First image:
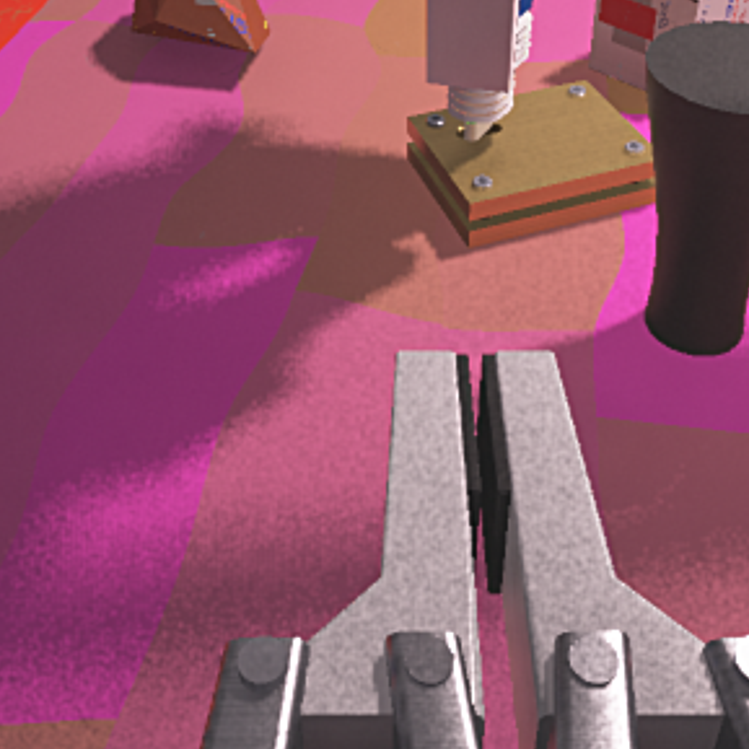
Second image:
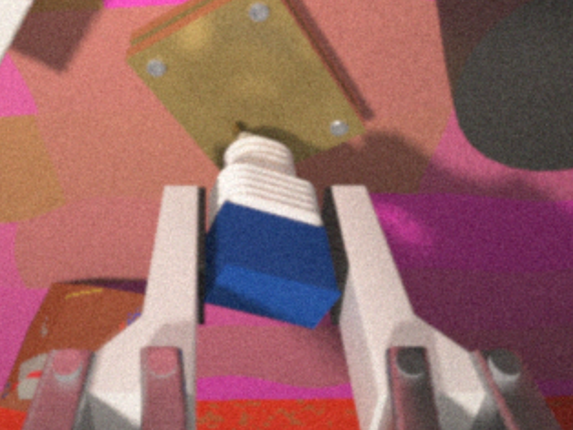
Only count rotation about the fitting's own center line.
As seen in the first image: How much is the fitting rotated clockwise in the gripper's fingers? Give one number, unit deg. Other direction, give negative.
21

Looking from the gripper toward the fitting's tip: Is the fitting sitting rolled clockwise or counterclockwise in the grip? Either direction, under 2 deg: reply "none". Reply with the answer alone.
clockwise
